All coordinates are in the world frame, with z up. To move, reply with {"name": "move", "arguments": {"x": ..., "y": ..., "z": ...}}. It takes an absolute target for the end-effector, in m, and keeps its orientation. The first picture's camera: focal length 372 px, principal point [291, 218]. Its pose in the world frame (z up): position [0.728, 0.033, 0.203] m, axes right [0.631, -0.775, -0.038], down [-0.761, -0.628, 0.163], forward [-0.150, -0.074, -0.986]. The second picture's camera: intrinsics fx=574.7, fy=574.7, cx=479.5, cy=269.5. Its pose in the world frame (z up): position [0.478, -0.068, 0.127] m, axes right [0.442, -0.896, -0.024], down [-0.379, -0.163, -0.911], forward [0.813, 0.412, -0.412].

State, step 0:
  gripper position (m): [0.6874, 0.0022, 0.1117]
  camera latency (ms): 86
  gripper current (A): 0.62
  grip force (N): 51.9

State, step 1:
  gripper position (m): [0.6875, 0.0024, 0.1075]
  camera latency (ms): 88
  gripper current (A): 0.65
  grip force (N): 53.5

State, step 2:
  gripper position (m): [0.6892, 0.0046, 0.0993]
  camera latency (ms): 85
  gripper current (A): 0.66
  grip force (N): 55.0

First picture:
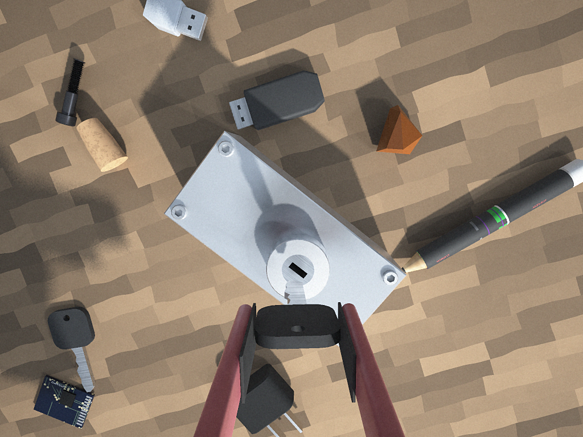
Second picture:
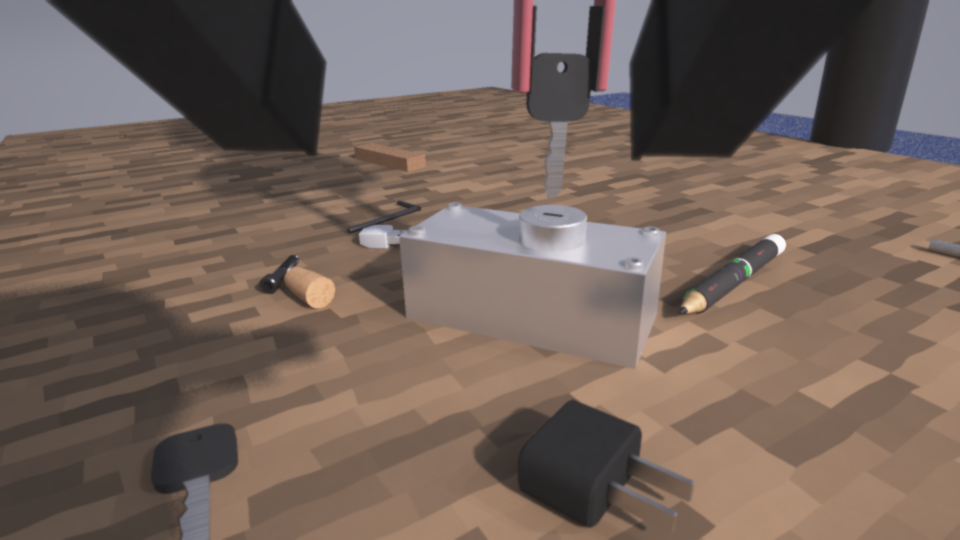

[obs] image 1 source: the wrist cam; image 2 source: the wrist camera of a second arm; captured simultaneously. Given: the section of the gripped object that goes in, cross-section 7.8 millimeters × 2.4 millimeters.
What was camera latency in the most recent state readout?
85 ms

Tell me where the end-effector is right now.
[0.6892, 0.0046, 0.0993]

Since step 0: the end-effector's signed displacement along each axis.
[0.0018, 0.0024, -0.0124]
